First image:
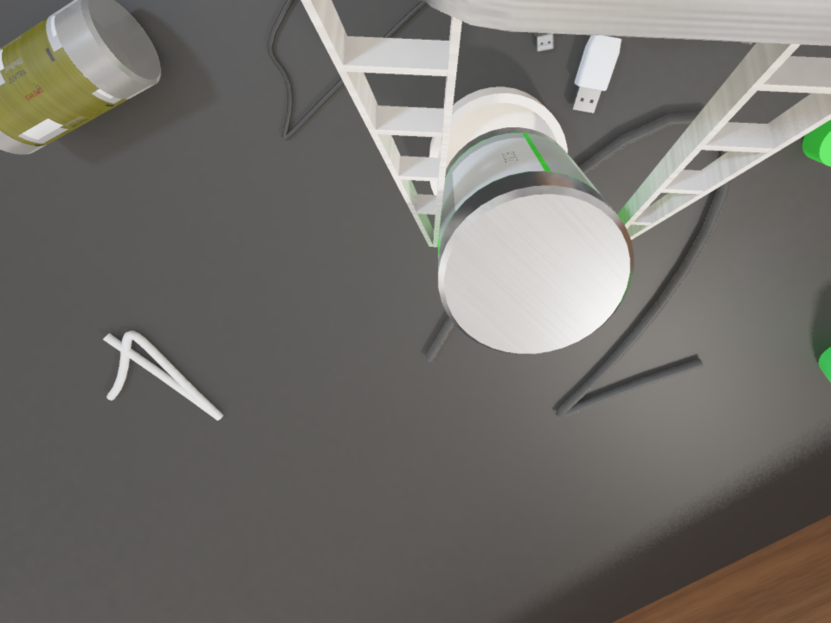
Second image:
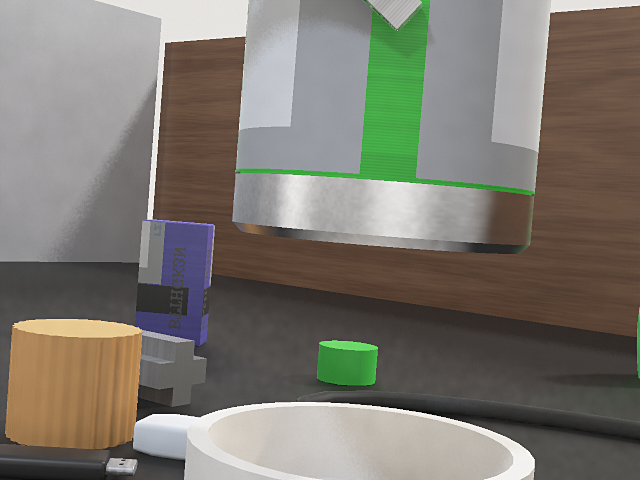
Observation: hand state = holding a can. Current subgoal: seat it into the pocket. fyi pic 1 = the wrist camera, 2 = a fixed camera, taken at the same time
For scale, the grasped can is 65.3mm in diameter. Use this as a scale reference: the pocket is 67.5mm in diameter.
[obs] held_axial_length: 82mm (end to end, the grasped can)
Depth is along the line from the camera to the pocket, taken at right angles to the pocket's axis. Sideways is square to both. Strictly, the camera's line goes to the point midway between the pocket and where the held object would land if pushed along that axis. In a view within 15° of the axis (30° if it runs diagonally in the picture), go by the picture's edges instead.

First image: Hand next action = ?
It's lined up and straight, so guide it straight in.
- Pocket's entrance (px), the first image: (497, 167)
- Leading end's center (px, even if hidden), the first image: (506, 197)
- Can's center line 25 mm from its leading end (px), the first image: (513, 217)
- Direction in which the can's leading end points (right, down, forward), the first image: [0.04, -0.55, 0.83]
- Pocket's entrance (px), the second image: (359, 440)
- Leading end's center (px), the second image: (379, 241)
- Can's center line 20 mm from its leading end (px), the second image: (386, 151)
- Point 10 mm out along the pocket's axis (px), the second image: (363, 395)
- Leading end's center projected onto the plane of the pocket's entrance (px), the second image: (363, 440)
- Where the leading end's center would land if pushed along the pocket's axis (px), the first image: (497, 169)
